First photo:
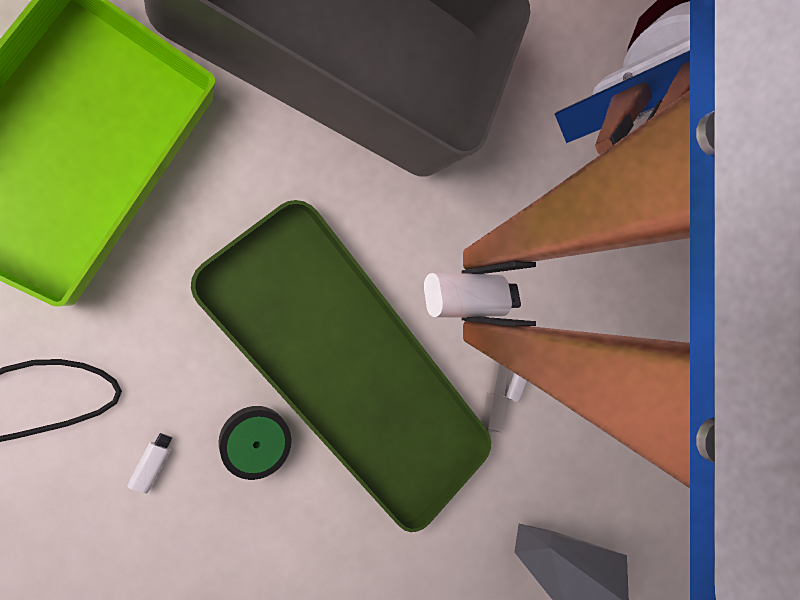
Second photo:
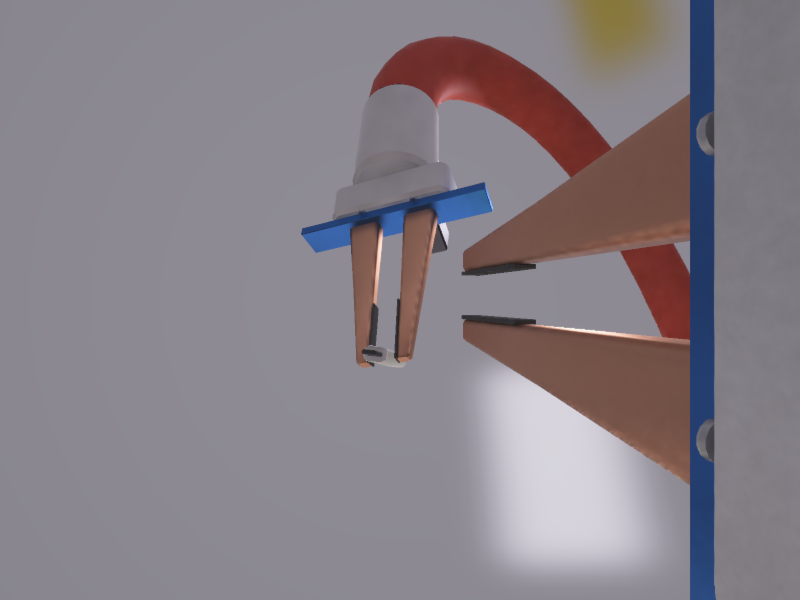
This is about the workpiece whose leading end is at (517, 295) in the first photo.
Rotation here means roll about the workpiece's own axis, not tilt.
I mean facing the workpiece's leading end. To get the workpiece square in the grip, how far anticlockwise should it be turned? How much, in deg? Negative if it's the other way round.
14
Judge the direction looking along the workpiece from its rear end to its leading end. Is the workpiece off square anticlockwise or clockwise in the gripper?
Anticlockwise
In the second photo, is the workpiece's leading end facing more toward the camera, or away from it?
Toward
